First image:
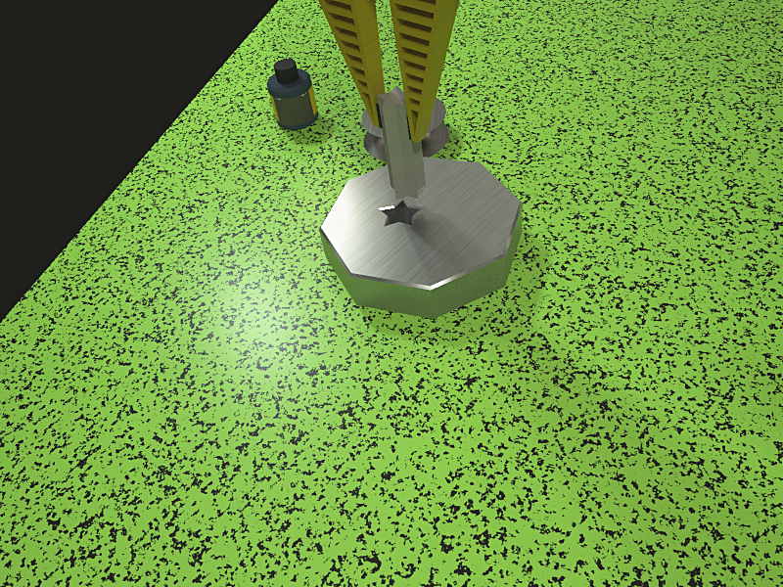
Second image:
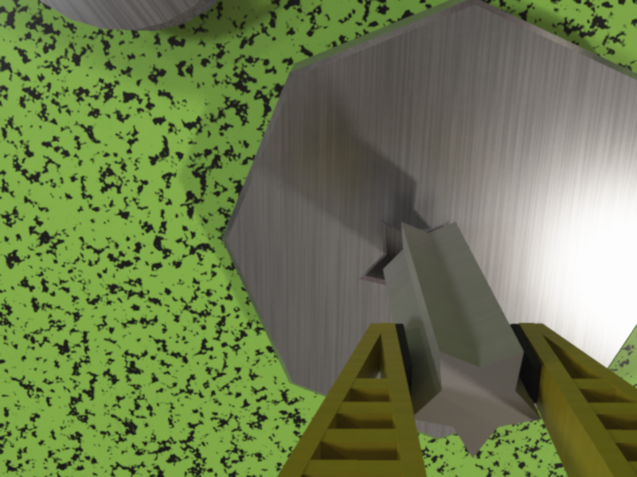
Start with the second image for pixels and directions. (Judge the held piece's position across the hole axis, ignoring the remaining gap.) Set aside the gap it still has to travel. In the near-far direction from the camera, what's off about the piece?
It's too near the camera.

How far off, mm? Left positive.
-4 mm
